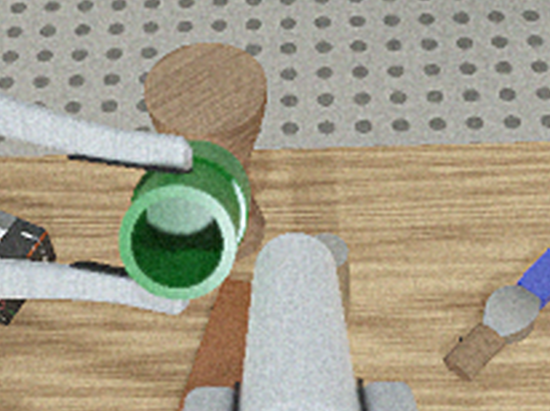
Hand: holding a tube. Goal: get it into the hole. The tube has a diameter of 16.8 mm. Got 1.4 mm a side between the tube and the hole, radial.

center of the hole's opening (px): (177, 243)
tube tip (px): (294, 273)
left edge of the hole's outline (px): (130, 243)
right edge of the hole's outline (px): (224, 243)
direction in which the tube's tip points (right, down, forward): [0.01, -0.32, 0.95]

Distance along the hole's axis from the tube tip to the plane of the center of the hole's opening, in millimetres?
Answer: Hard to tell from nearly end-on: probably 0 to 18 mm. A look from the side would help.
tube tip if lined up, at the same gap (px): (173, 252)
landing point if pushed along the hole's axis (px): (294, 263)

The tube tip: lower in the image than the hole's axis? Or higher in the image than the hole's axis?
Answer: lower

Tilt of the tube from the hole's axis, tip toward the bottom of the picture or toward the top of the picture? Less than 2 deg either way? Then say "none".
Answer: none

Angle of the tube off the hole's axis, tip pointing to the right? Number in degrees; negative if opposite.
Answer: 0
